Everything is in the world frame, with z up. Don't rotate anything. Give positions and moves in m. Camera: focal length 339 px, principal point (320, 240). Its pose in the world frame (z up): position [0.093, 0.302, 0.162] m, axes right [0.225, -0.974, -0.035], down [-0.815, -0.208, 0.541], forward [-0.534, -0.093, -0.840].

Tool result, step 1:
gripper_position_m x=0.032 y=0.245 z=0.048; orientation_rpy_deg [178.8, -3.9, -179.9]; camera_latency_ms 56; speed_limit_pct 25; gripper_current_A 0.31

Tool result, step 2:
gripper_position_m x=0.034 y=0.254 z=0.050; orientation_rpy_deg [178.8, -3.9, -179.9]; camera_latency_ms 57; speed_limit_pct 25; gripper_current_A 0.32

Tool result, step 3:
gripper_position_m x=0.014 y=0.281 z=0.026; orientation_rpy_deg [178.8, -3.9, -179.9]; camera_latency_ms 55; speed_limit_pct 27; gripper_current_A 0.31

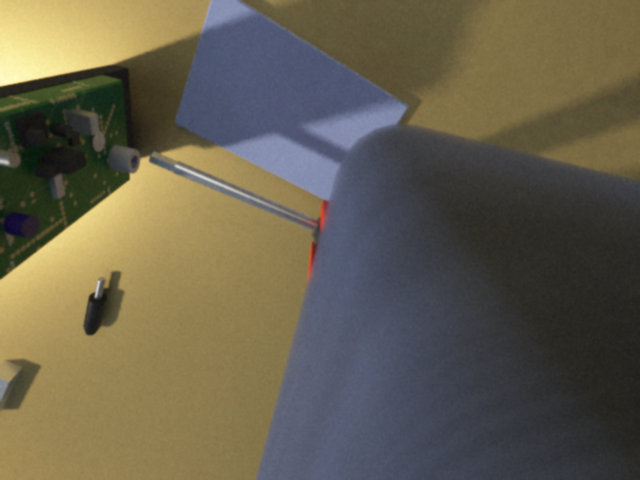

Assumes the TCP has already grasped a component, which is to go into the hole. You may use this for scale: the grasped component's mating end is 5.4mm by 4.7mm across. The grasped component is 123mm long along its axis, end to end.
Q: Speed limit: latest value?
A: 27%
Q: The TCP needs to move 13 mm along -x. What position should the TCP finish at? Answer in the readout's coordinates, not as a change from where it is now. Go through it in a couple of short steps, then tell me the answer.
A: Now at x=0.014 y=0.281 z=0.026
Move by x=-0.013 y=0.000 z=0.000
x: 0.014 - 0.013 = 0.001
y: 0.281 + 0.000 = 0.281
z: 0.026 + 0.000 = 0.026
Answer: x=0.001 y=0.281 z=0.026
